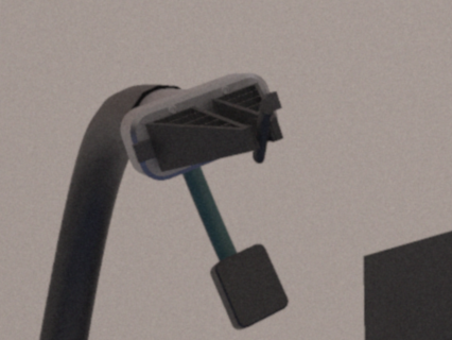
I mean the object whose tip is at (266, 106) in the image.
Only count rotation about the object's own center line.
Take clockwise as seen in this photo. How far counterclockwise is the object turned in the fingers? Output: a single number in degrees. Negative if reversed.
-20.9

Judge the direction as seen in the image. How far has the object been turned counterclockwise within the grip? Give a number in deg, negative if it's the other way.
-20.9
